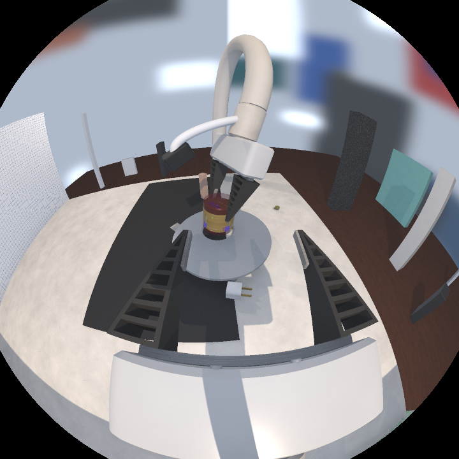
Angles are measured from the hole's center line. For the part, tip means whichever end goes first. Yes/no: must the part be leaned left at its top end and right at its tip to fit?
yes
